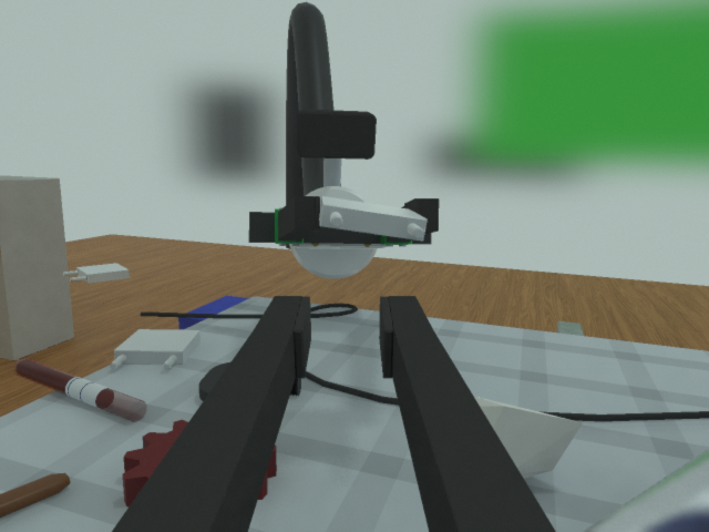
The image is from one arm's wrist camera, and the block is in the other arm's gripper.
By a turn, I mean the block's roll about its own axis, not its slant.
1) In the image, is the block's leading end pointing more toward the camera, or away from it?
Toward

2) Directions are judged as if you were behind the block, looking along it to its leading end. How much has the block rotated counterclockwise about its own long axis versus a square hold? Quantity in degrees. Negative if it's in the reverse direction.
7
